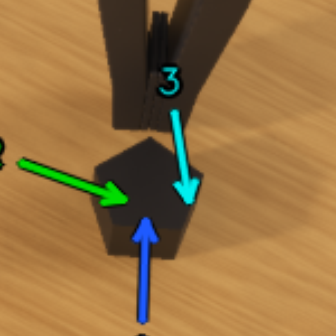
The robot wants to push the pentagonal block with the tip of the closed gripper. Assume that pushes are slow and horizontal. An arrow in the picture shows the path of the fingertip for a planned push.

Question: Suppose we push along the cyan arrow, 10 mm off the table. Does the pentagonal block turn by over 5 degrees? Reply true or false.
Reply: true
